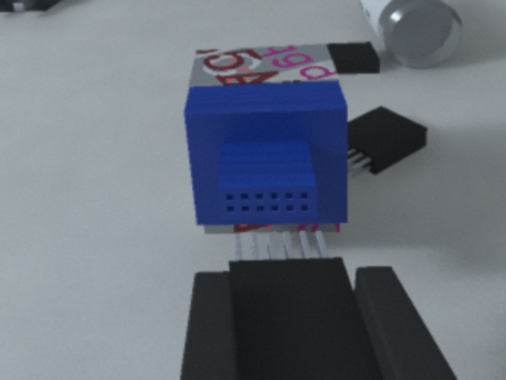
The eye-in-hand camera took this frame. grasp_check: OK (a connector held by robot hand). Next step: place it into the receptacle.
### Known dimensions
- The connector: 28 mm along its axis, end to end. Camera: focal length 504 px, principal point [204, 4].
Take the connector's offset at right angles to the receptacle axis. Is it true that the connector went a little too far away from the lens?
Yes

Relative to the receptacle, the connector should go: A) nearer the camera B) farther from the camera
A

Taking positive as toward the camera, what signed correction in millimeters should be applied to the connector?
+1 mm

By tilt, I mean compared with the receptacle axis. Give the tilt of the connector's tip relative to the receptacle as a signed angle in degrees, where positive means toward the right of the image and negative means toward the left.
-5°

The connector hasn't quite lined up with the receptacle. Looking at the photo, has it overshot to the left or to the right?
It has overshot to the right.

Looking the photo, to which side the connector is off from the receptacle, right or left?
Right

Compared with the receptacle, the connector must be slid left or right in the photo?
Left

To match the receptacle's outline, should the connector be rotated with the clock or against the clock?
against

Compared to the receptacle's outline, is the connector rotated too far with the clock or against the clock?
with
